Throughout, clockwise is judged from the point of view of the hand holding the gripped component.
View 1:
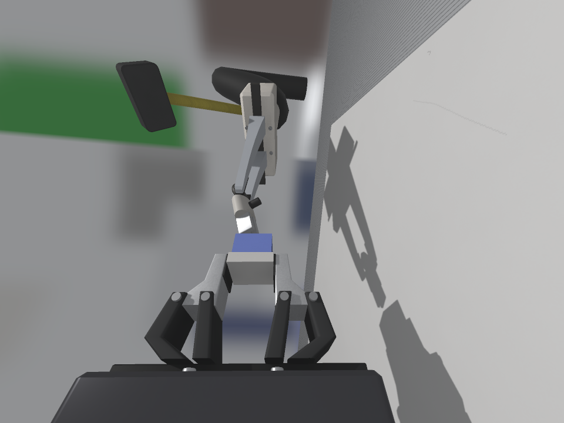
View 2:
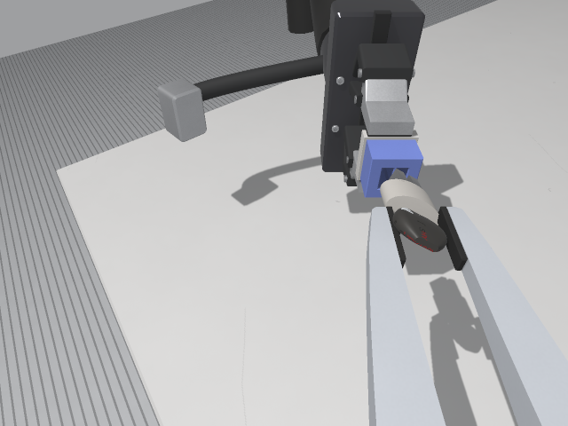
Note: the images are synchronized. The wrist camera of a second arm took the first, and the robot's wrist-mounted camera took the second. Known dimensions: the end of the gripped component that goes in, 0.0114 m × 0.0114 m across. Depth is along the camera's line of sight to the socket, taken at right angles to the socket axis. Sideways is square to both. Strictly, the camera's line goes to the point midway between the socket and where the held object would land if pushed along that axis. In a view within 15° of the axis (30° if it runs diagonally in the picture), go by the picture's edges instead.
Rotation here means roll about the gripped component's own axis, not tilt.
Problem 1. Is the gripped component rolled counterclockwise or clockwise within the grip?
clockwise
